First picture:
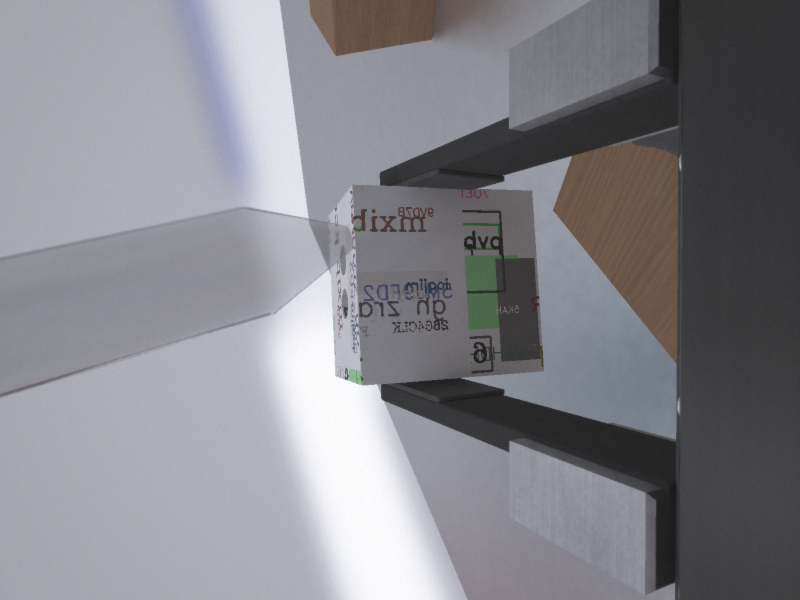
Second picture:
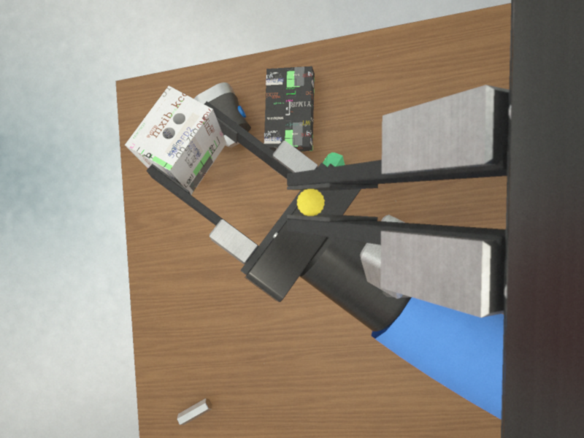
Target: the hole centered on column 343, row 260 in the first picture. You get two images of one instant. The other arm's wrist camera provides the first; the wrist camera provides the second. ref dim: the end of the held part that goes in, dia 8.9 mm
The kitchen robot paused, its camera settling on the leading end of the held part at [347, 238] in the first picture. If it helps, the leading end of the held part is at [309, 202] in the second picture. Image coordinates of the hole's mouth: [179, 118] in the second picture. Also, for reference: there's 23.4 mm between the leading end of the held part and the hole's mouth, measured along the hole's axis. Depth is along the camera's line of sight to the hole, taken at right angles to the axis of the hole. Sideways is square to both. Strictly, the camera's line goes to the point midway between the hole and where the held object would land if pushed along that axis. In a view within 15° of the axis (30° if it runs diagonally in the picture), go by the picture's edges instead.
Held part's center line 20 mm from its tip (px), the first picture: [93, 303]
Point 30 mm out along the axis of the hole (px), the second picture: [165, 96]
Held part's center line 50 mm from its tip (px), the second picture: [310, 202]
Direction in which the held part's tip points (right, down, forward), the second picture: [0.04, -0.04, 1.00]
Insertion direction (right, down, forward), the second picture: [0.02, 0.25, 0.97]
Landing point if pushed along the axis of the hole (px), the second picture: [308, 212]
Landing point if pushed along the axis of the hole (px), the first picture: [579, 238]
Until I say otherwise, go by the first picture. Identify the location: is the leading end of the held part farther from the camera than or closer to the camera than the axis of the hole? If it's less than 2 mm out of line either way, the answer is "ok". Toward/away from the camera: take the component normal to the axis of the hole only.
Closer
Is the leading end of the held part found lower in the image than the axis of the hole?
No
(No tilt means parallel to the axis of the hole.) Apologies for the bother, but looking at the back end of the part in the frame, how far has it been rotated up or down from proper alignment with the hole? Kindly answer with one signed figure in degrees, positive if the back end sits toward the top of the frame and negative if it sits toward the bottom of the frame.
-14°
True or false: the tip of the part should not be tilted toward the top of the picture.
True
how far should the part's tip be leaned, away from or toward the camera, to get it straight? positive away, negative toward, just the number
-10°
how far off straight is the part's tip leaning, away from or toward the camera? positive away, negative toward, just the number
+10°
